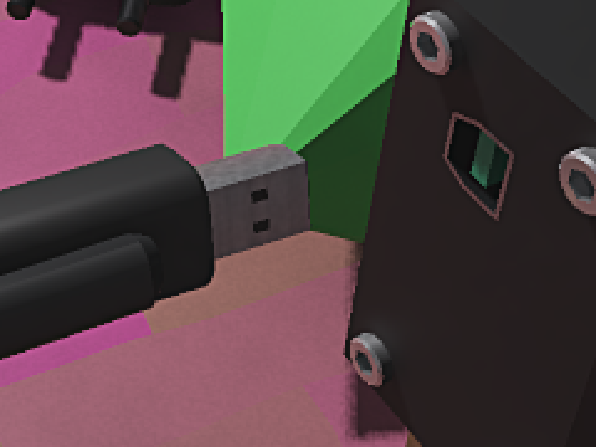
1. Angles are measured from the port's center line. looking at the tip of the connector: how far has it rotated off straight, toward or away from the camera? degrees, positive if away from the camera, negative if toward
-2°

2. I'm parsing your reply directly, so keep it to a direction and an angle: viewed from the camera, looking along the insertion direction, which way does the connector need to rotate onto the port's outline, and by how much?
clockwise 19°

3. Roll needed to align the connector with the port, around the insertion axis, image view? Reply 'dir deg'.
cw 19

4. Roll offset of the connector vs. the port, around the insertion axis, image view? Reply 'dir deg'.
ccw 19

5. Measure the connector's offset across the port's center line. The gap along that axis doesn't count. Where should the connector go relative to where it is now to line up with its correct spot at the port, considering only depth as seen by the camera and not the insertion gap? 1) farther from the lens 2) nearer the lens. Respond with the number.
2

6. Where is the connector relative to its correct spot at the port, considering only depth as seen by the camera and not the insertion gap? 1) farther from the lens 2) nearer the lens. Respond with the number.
1

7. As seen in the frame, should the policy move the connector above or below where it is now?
Below

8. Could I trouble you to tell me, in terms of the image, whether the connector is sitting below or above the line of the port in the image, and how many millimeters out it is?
Above, 5.1 mm

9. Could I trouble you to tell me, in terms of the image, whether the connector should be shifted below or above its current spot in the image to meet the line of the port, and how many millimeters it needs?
Below, 5.1 mm

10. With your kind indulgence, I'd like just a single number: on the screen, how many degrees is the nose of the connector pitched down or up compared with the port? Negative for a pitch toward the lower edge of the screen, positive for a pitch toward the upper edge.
-5°
